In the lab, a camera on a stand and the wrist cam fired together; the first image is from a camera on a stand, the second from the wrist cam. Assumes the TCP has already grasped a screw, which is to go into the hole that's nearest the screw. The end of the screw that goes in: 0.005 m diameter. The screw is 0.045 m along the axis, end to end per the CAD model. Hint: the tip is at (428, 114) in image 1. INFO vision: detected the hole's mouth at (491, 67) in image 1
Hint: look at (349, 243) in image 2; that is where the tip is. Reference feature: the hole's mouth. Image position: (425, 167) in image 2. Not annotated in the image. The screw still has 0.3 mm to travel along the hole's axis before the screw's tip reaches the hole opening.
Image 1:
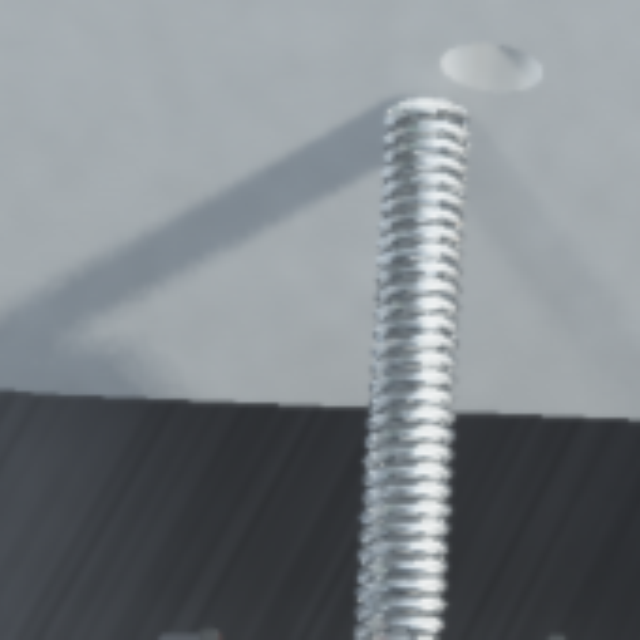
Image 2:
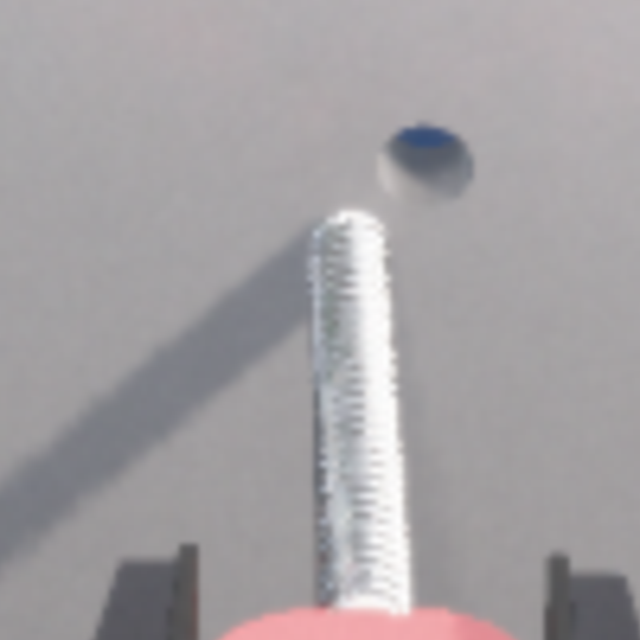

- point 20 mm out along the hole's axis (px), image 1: (447, 390)
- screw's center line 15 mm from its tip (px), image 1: (414, 357)
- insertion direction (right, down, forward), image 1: [0.05, -0.83, 0.55]
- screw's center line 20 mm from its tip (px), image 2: (358, 467)
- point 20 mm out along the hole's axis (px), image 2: (418, 367)
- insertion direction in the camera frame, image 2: [0.04, -0.35, 0.93]
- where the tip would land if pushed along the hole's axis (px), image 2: (349, 240)
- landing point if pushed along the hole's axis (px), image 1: (429, 109)
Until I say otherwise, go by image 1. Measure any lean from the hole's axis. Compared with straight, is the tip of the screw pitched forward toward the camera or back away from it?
The tip is pitched forward toward the camera.
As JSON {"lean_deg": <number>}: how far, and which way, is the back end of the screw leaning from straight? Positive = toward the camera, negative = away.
{"lean_deg": -2}
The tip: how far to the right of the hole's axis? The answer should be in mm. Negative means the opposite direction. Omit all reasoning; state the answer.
-3
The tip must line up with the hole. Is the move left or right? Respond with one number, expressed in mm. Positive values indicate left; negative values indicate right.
-3
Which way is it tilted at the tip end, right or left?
left
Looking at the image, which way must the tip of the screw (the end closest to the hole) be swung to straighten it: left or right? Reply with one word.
right
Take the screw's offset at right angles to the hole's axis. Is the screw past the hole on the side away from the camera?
Yes
